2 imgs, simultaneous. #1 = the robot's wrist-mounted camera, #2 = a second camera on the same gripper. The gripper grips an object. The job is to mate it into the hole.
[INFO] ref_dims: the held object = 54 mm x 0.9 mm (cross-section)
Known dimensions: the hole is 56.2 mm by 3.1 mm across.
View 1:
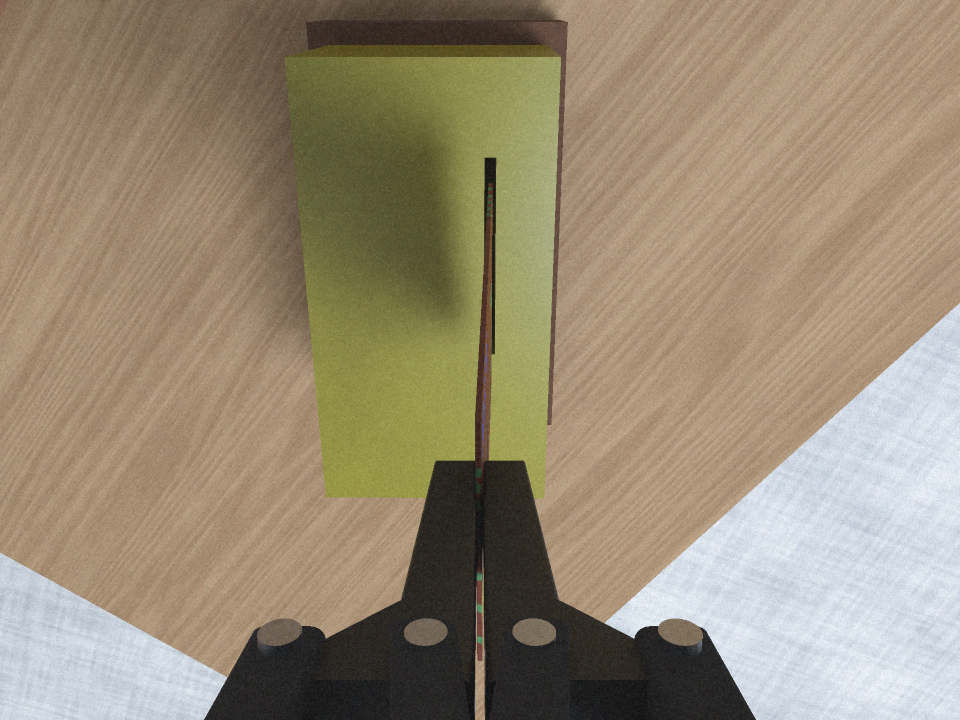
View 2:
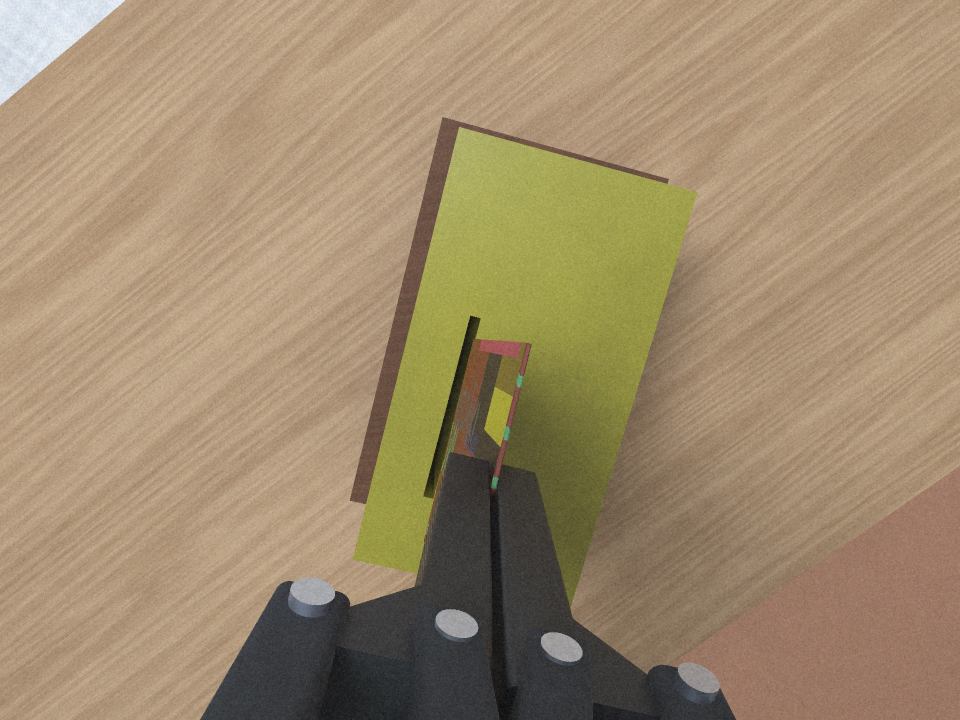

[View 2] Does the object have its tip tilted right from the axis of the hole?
no
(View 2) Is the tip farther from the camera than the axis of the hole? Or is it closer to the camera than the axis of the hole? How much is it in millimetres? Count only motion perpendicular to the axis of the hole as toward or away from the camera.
1.2 mm farther
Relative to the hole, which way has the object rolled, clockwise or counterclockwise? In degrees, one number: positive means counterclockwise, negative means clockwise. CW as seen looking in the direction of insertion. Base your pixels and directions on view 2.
0
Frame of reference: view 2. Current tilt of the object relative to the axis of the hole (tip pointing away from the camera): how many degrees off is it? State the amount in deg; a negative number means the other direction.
10
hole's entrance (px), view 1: (489, 261)
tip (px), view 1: (490, 287)
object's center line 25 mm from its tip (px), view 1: (487, 343)
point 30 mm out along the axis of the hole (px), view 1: (489, 297)
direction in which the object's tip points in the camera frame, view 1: [0.03, -0.56, 0.82]
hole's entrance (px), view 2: (451, 409)
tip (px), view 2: (450, 439)
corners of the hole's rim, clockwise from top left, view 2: (470, 315), (480, 318), (433, 498), (423, 496)
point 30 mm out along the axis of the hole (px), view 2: (451, 439)
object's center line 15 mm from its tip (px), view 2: (454, 447)
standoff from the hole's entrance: 25.9 mm
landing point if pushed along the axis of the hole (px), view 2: (449, 413)
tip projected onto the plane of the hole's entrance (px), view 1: (490, 256)
